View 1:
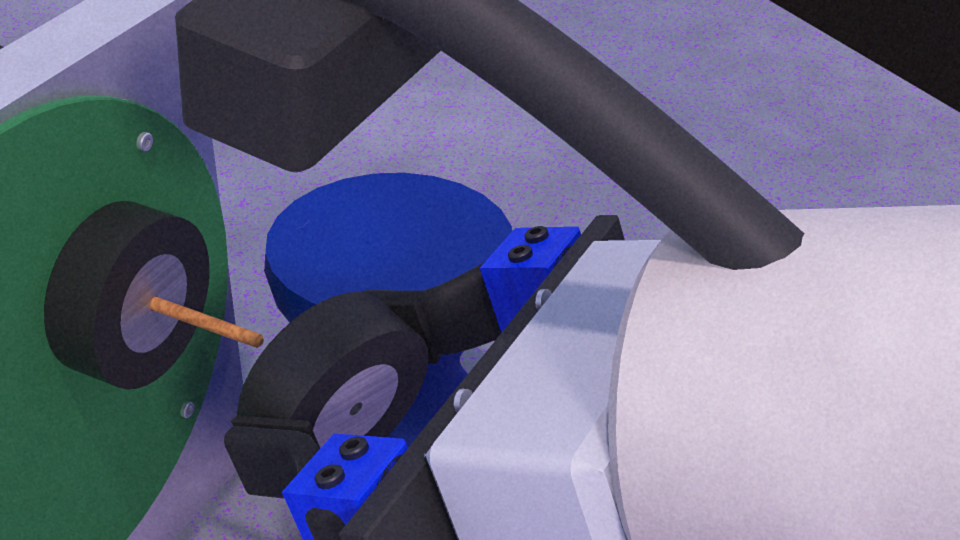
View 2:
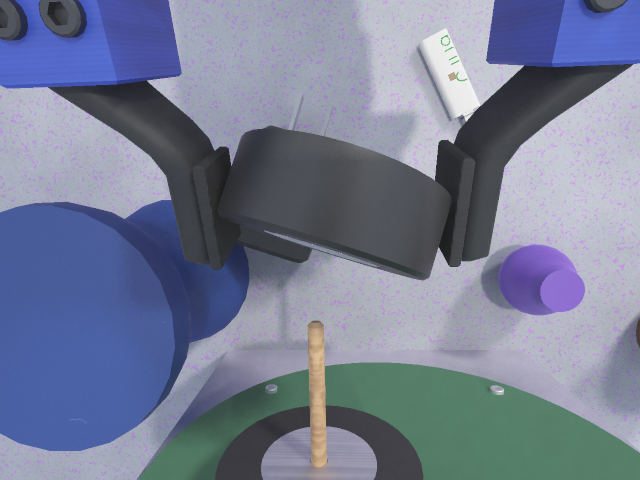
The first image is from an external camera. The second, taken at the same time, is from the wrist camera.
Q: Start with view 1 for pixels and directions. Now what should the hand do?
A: Swing the held pulley's rear end 20.5° toward the top of the picture and 5.2° away from the viewer, pivoting on its leading end. Shift the held pulley 1 mm toward the top of the picture and 1 mm away from the viewer. Then slide it straight on.
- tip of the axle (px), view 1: (261, 342)
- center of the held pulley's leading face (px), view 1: (312, 367)
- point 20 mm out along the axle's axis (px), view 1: (339, 369)
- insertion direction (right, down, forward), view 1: [-0.89, -0.28, 0.37]
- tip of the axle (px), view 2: (315, 321)
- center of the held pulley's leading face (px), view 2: (321, 249)
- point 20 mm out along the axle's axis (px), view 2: (313, 218)
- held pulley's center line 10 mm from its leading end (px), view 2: (336, 199)
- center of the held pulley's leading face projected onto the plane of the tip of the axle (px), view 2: (322, 320)
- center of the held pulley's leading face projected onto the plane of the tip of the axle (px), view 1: (258, 347)
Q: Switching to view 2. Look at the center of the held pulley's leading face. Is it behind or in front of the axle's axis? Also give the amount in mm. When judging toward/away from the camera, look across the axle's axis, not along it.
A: 0 mm
